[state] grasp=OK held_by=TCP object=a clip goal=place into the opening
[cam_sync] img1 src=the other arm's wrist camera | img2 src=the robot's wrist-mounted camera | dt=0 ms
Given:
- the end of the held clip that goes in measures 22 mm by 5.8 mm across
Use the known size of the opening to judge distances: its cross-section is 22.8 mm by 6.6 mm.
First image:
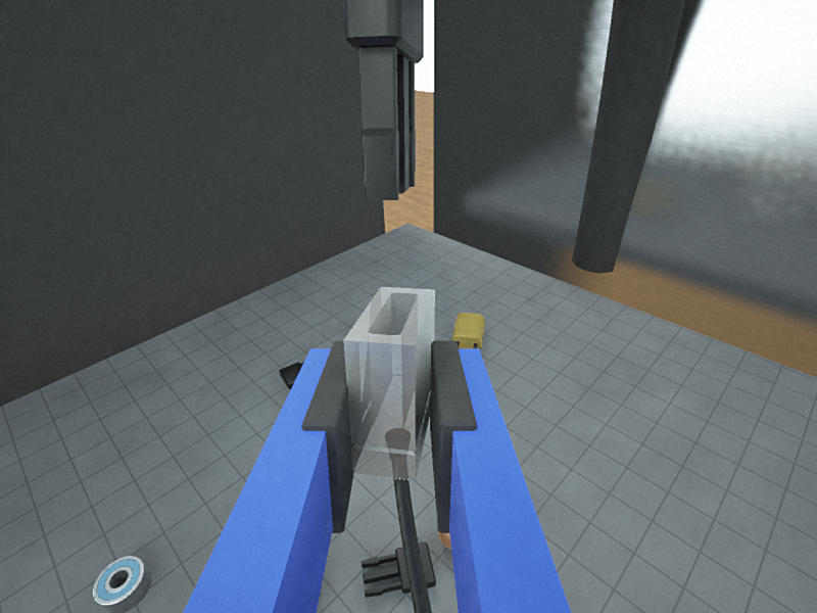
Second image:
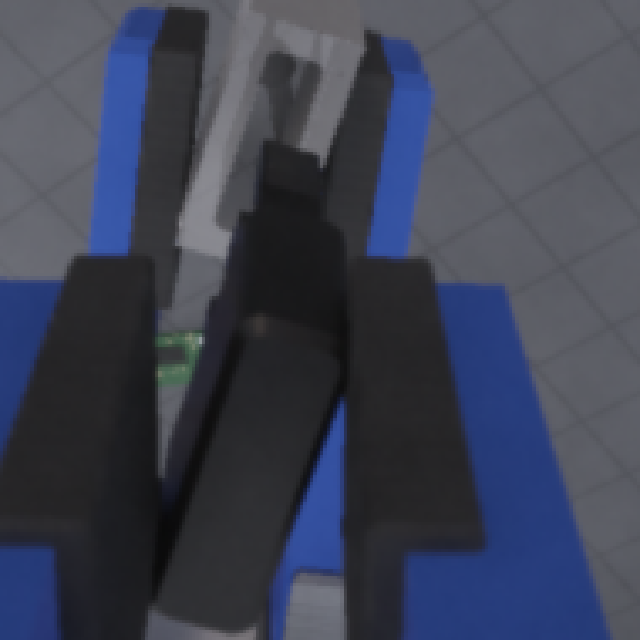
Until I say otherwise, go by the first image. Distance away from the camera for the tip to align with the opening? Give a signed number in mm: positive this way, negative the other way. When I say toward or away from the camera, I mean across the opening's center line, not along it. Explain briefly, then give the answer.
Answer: The first image: tip at x=392, y=192, opening at x=395, y=311
The second image: tip at x=261, y=236, opening at x=267, y=148
Let g be the gap along the axis, d the offset away from the first image's camera, and s the offset to the right in the first image
s ≈ 0.0 mm
In the first image it looks 23.2 mm out along the axis: 0.92 g + 0.39 d = 23.2
In the second image it looks 8.7 mm out along the axis: 0.34 g - 0.94 d + 0.03 s = 8.7
Solving: g = 25.3 mm, d = -0.1 mm
=> +0.1
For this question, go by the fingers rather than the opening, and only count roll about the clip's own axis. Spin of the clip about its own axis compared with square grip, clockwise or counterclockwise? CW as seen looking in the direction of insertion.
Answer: clockwise
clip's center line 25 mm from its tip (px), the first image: x=389, y=43
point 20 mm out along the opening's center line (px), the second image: x=263, y=214
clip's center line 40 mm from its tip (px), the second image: x=247, y=452
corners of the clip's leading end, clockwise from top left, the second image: x=263, y=137, x=320, y=155, x=259, y=329, x=205, y=313
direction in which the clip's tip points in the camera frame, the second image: [0.02, -0.35, 0.94]
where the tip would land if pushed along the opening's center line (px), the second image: x=267, y=149
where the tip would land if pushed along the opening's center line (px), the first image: x=395, y=311
